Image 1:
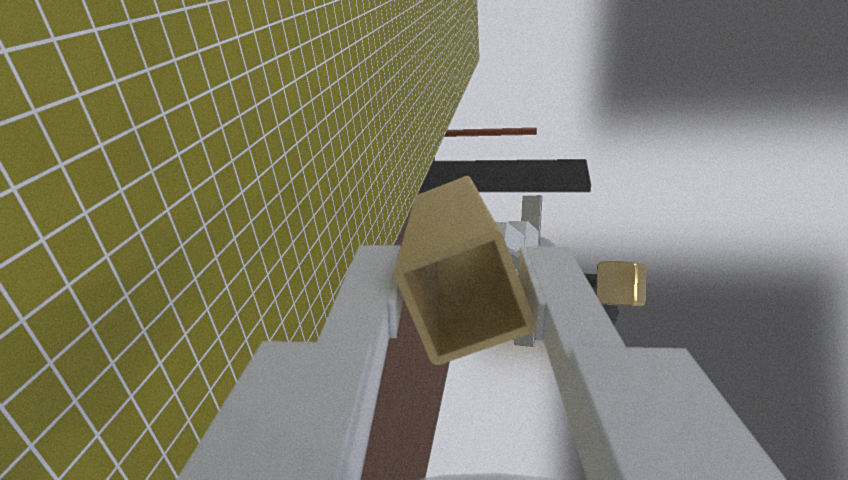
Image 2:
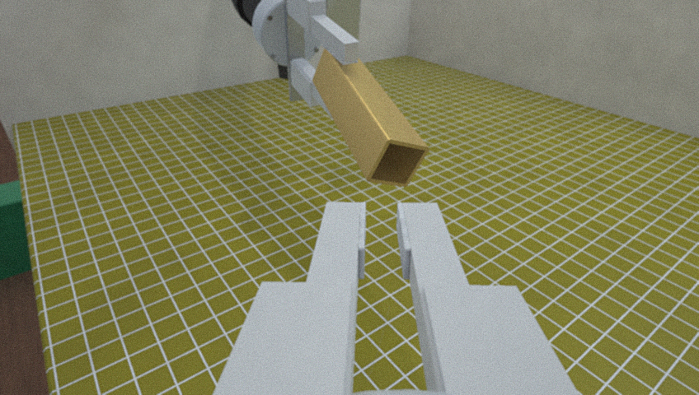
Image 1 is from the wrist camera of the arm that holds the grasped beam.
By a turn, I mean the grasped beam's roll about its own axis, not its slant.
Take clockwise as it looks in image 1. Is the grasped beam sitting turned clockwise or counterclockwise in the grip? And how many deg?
counterclockwise, 21°

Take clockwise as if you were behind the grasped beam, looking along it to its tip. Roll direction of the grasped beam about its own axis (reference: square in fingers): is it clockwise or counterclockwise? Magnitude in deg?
counterclockwise, 21°

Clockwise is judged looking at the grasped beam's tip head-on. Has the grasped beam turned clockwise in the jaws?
yes

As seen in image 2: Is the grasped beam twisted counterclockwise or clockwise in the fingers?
clockwise
